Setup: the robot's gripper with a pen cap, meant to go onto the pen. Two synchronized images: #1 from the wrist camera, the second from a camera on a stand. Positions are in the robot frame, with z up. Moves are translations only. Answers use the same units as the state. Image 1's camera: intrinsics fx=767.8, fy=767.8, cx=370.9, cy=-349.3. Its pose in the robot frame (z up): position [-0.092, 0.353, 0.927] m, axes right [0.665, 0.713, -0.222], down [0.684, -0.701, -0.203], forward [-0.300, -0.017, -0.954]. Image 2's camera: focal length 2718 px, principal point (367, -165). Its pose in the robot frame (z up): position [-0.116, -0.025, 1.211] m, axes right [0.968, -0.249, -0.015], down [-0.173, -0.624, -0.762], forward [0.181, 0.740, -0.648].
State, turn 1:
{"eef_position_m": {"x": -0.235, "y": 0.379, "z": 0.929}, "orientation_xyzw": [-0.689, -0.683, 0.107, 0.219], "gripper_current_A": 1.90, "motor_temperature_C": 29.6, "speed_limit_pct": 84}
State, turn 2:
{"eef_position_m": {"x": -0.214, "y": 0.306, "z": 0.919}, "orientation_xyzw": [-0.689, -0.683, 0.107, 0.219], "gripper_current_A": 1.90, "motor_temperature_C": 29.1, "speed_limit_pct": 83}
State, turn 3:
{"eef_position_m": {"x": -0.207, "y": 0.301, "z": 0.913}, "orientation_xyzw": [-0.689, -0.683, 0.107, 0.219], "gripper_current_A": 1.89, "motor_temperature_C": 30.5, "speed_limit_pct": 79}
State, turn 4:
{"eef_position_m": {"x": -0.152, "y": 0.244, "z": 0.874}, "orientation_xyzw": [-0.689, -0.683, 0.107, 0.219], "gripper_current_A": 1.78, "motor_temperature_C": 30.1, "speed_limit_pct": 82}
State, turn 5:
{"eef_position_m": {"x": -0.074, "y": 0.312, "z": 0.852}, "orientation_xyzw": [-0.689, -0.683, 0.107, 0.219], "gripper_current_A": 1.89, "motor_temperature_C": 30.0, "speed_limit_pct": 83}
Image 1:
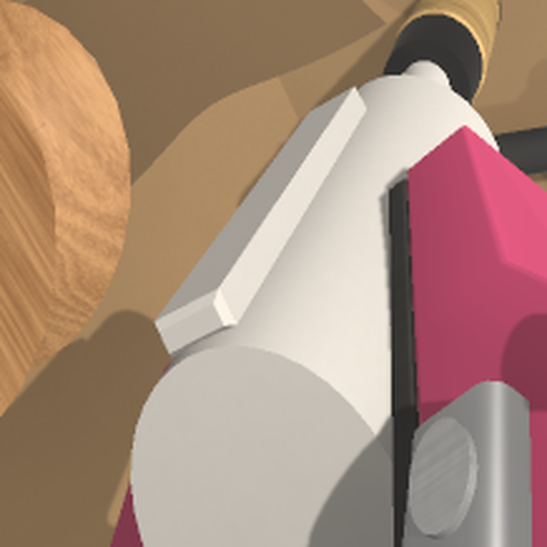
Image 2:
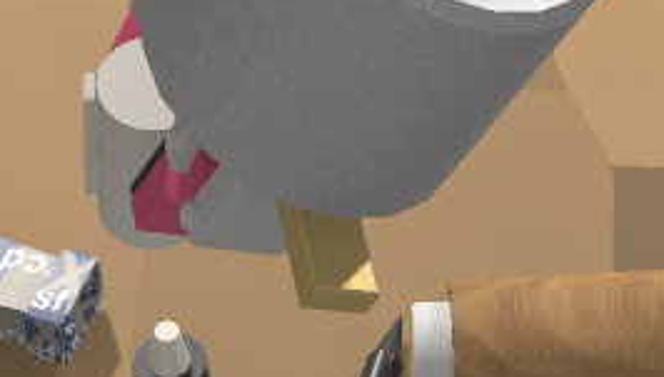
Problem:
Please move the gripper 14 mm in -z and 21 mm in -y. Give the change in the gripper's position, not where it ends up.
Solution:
{"x": 0.000, "y": -0.021, "z": -0.014}
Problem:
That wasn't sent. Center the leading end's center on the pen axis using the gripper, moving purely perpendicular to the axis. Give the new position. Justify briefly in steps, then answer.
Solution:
Now at {"x": -0.074, "y": 0.312, "z": 0.852}
Move by {"x": 0.000, "y": -0.006, "z": 0.000}
x: -0.074 + 0.000 = -0.074
y: 0.312 - 0.006 = 0.306
z: 0.852 + 0.000 = 0.852
Answer: {"x": -0.074, "y": 0.306, "z": 0.852}
